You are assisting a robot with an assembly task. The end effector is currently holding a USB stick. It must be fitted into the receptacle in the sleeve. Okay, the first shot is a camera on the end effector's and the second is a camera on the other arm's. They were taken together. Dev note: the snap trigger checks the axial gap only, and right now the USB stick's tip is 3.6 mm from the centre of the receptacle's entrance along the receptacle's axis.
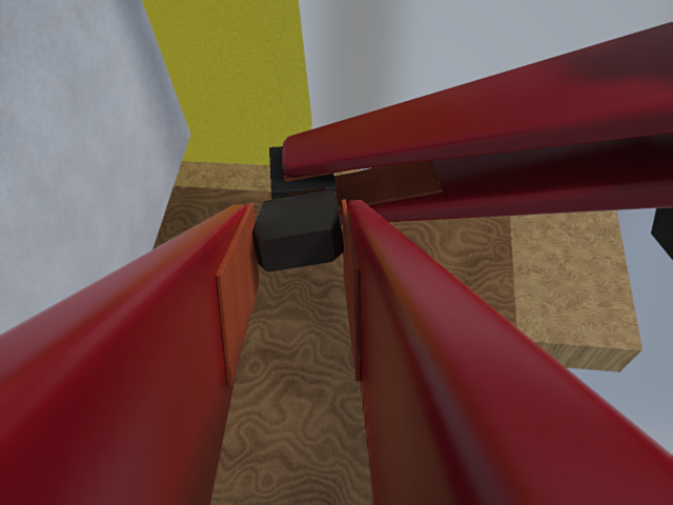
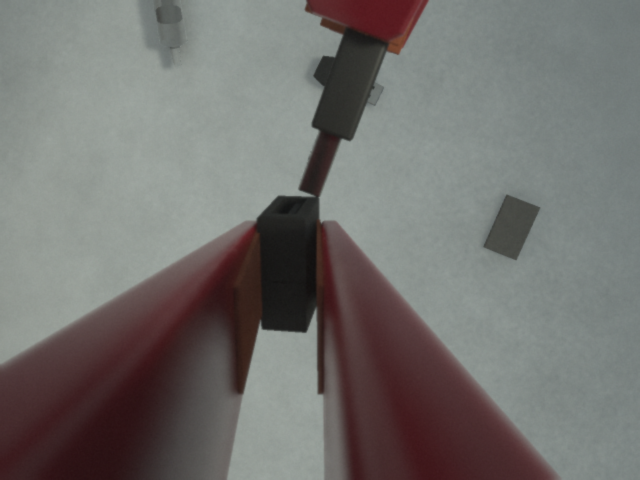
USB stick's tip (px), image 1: x=302, y=199
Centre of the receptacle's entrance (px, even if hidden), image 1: x=304, y=204
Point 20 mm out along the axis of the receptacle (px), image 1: x=310, y=252
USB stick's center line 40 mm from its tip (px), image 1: x=297, y=248
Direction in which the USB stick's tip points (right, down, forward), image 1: [-0.02, -0.31, 0.95]
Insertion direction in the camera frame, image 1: [-0.11, -0.62, 0.78]
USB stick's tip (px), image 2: x=309, y=187
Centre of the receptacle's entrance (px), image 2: x=289, y=205
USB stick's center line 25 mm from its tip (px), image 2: x=355, y=63
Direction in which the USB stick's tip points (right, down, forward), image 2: [-0.34, 0.90, 0.28]
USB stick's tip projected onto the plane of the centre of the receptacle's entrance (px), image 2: x=310, y=205
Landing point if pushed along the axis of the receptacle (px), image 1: x=301, y=191
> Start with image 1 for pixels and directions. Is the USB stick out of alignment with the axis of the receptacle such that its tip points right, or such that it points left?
Right
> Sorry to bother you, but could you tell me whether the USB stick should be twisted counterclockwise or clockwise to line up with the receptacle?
Clockwise
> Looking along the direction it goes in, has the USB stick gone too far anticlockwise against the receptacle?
Yes
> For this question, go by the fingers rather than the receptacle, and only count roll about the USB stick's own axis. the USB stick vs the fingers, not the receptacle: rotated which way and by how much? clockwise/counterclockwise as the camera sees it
counterclockwise, 7°
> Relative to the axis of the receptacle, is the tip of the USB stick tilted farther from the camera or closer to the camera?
Farther
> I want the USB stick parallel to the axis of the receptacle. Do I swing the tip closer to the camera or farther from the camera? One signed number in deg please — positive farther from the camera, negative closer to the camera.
-20
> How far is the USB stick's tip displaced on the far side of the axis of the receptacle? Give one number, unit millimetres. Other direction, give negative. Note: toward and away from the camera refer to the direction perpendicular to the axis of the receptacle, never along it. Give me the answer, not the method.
-4.0
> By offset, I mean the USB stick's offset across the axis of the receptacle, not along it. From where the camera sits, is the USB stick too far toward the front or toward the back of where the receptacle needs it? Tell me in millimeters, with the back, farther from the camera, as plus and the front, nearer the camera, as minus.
-4.0 mm
